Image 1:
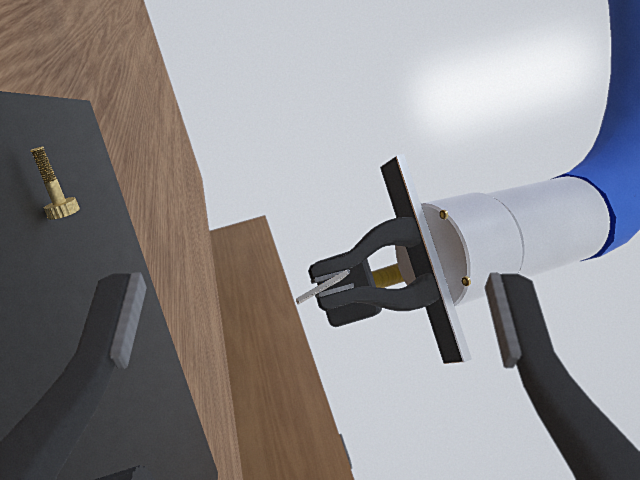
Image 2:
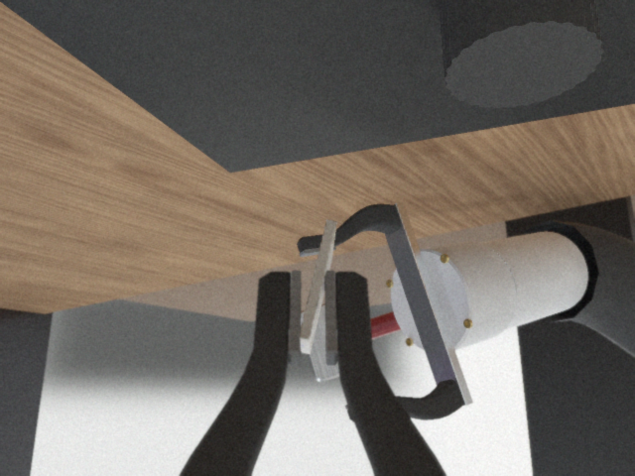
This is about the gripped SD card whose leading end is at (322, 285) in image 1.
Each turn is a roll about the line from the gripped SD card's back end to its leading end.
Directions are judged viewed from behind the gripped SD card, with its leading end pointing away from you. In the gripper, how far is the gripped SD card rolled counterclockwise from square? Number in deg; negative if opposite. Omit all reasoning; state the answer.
-13.1
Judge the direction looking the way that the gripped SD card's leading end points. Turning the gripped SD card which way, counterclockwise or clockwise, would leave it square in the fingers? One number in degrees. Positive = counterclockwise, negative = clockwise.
13.1
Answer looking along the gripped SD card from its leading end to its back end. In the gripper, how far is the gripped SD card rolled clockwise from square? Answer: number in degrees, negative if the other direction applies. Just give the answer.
-13.1
